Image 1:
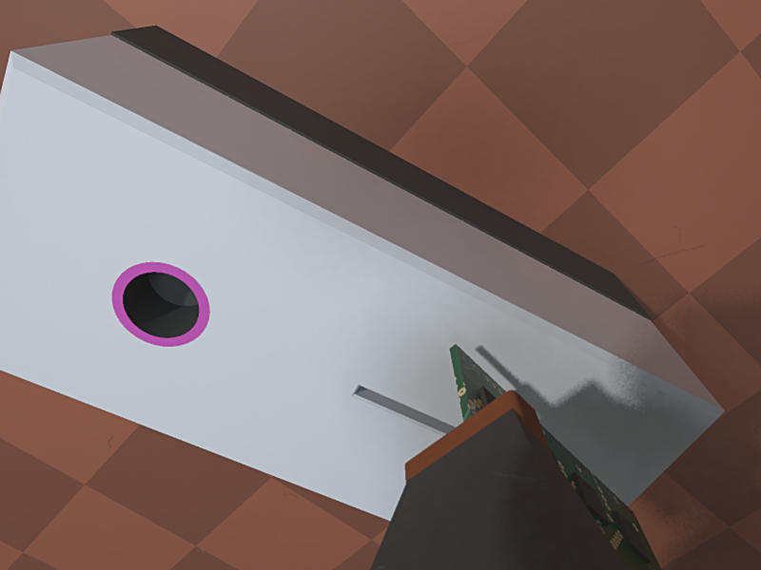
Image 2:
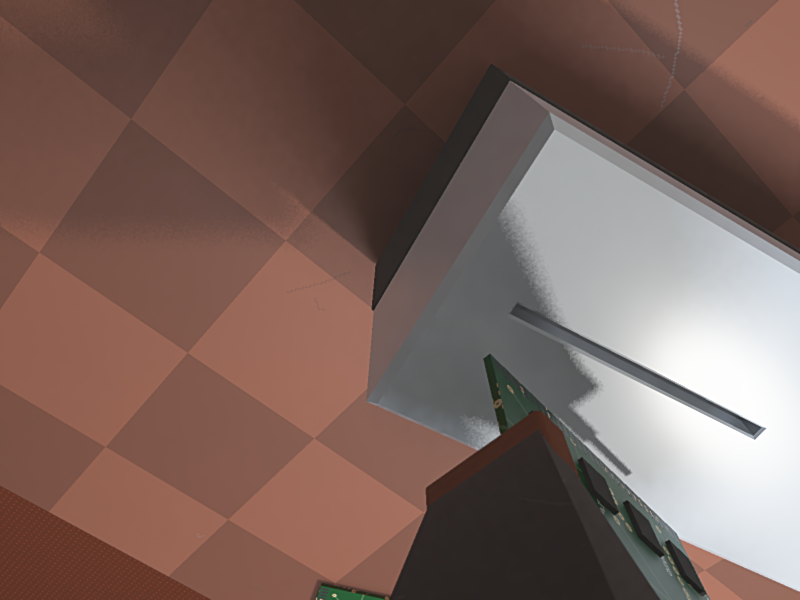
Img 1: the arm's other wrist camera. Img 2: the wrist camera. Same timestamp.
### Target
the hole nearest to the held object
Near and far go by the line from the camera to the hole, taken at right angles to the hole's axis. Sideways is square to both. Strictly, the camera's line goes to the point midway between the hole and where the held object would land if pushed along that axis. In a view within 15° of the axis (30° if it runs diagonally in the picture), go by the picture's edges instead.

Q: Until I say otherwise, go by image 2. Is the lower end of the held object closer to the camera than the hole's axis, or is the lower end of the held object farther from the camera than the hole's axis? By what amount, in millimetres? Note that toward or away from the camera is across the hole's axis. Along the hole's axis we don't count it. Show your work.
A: Image 2: leading end at (587, 452), hole at (642, 374)
Image 1: leading end at (548, 436), hole at (476, 443)
Let g be the gap along the axis, d the offset away from image 2's camera, and s the offset to the right in image 2
s ≈ -16.5 mm
In image 2 it looks 8.0 mm out along the axis: 0.63 g + 0.77 d + 0.08 s = 8.0
In image 1 it looks 1.2 mm out along the axis: 0.68 g - 0.7 d + 0.21 s = 1.2
Solving: g = 10.5 mm, d = 3.5 mm
So: farther, 3.5 mm

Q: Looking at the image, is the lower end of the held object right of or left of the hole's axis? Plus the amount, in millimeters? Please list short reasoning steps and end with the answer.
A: Leading end at (587, 452), hole at (642, 374)
Gap along the axis ≈ 10.4 mm
Pushed straight in, it lands at (573, 419)
Its miss has a component of 81.9 px left
Scale that way ≈ 4.96 px/mm
Offset = 81.9 / 4.96 = 16.5 mm
So: left, 16.5 mm

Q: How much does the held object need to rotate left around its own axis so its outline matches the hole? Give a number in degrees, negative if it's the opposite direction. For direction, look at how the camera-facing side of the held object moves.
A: 18
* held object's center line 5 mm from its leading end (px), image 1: (555, 453)
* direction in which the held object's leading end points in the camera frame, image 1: [0.00, -0.45, 0.89]
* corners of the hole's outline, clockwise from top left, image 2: (517, 304), (763, 428), (754, 437), (510, 315)
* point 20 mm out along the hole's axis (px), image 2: (683, 439)
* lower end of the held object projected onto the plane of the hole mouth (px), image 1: (536, 404)
